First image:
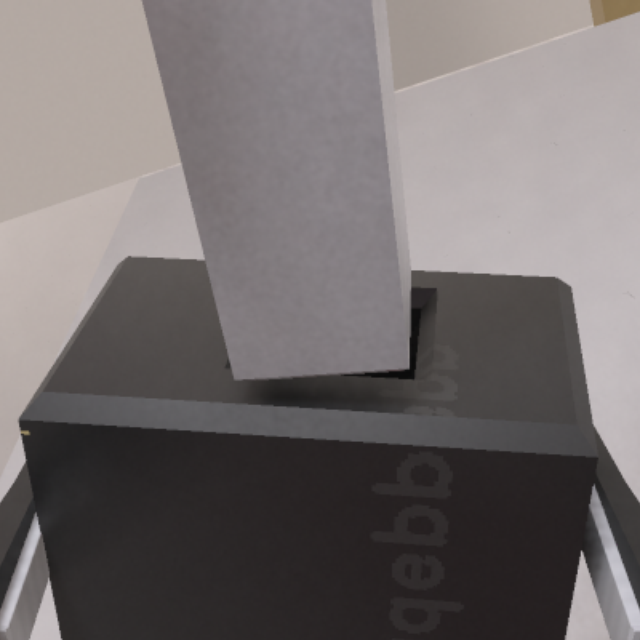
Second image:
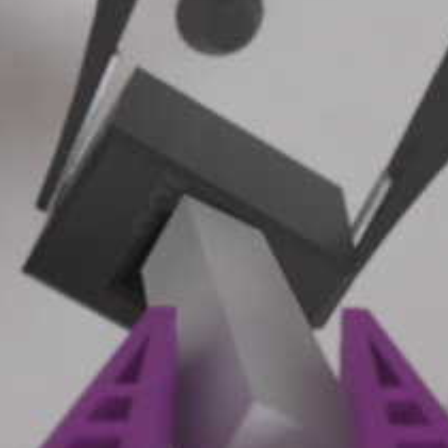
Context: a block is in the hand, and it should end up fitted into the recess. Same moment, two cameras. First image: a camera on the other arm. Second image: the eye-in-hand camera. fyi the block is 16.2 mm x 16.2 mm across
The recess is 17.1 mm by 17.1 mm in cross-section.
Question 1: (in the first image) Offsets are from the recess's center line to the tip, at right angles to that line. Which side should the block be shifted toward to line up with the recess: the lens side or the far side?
the far side
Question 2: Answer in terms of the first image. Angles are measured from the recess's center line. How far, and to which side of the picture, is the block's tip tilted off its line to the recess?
8° to the right
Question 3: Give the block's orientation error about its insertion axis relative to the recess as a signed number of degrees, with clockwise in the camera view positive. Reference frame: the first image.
-2°
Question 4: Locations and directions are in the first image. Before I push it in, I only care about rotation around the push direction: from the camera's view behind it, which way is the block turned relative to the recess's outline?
Counterclockwise
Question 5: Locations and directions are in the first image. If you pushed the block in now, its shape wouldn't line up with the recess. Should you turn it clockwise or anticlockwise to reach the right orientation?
Turn it clockwise.
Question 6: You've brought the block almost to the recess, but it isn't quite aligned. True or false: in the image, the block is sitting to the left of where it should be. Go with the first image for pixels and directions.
True
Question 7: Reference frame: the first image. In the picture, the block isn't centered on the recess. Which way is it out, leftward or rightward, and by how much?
Leftward, 1 mm
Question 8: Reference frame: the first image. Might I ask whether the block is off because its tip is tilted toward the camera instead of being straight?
No
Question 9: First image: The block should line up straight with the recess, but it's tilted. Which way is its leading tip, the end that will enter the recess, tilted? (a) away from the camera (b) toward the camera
a
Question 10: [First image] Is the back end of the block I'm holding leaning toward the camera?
Yes.
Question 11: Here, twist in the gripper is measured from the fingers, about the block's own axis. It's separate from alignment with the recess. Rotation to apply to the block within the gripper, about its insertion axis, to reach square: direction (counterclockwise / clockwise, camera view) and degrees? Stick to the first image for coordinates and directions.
counterclockwise, 29°
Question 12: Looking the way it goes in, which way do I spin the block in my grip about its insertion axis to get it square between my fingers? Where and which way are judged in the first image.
Counterclockwise
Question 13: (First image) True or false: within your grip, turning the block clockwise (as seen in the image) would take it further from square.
True
